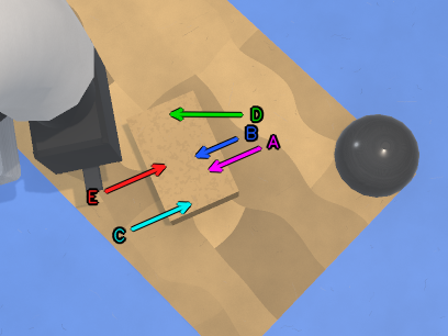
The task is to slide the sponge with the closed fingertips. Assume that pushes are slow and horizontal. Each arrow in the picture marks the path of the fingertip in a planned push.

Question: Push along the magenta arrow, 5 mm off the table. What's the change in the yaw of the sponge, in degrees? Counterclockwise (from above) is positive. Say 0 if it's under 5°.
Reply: -15
